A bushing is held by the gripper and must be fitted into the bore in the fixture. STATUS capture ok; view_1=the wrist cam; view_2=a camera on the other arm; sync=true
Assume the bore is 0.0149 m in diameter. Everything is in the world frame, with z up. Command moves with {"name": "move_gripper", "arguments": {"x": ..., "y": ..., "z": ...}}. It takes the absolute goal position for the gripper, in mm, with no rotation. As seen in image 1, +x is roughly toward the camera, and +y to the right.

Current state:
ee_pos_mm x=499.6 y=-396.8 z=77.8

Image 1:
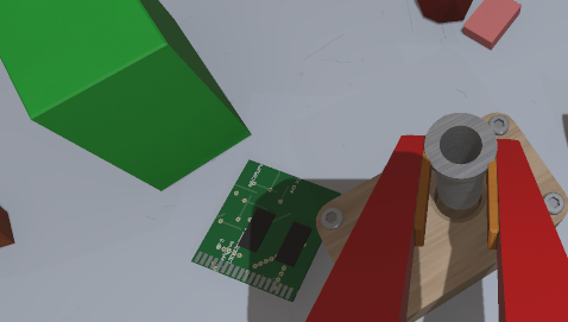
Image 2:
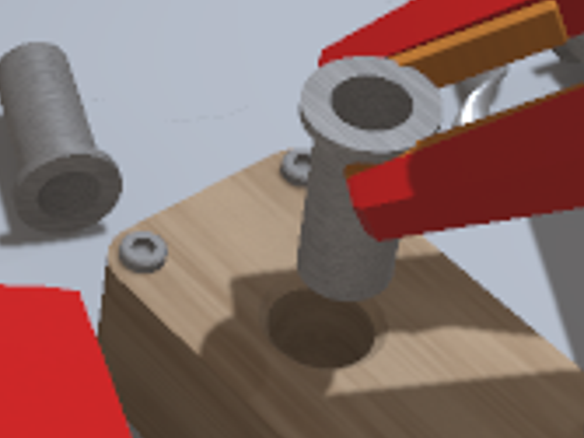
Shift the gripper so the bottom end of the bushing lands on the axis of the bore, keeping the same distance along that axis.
{"name": "move_gripper", "arguments": {"x": 498.3, "y": -397.3, "z": 77.8}}
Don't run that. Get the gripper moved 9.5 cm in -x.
{"name": "move_gripper", "arguments": {"x": 404.6, "y": -396.8, "z": 77.8}}
